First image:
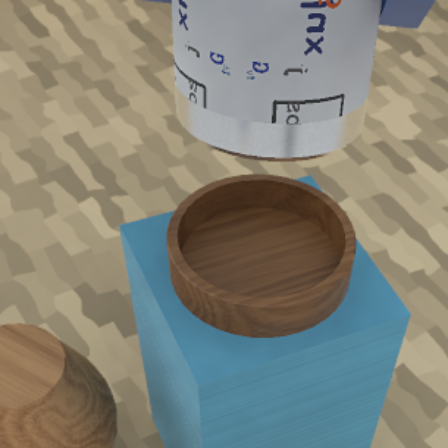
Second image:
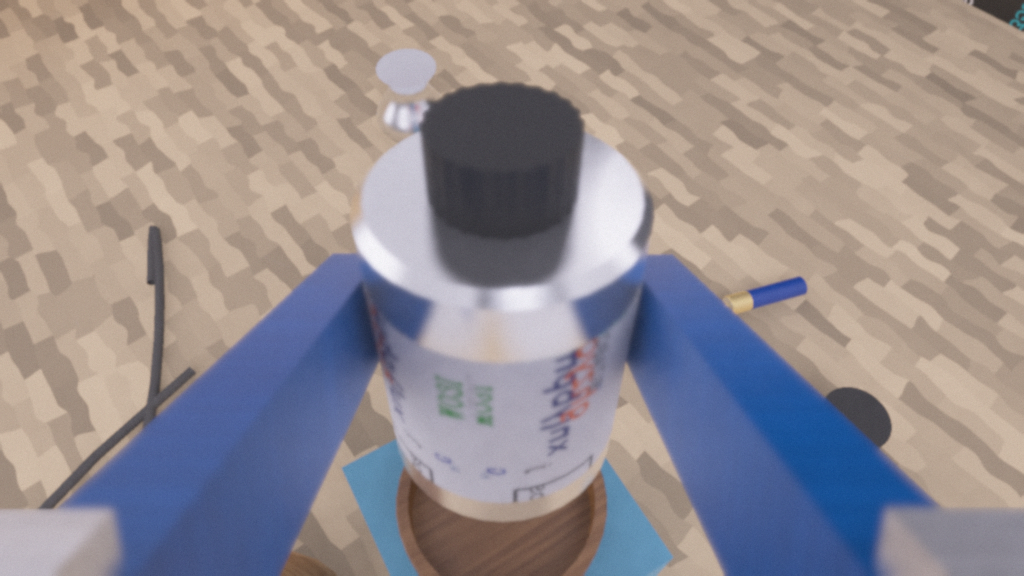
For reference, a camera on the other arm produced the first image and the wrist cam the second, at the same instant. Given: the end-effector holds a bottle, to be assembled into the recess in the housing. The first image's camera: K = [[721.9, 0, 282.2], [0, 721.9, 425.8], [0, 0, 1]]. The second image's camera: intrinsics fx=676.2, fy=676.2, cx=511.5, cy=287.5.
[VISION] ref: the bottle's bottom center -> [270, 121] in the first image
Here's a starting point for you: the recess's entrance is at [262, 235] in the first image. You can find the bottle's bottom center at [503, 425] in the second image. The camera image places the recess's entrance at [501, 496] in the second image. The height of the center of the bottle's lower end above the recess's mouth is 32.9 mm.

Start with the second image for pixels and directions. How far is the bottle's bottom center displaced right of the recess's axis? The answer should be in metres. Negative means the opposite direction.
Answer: 0.0004
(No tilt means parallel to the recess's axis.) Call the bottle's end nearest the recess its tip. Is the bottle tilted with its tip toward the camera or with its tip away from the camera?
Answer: It's tilted 11° with its tip toward the camera.
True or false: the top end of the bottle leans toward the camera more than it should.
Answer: False
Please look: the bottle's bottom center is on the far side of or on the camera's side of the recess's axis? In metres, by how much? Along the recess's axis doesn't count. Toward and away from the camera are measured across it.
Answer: 0.0063 m to the far side
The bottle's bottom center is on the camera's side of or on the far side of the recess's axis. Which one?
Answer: far side
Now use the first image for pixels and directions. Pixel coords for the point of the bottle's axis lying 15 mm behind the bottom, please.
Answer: [273, 59]
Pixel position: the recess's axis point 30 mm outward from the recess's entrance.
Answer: [265, 145]
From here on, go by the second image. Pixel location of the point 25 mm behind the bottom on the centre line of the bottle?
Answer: [503, 355]
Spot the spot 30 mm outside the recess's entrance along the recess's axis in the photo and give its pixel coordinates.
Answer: [501, 456]
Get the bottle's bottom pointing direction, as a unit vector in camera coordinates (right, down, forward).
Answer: [-0.01, 0.70, 0.71]
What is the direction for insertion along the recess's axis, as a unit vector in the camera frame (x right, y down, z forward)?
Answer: [-0.01, 0.56, 0.83]
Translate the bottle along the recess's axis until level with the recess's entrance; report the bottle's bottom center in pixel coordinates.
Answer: [503, 472]
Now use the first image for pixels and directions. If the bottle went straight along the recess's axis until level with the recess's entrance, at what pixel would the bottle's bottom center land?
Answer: [265, 220]
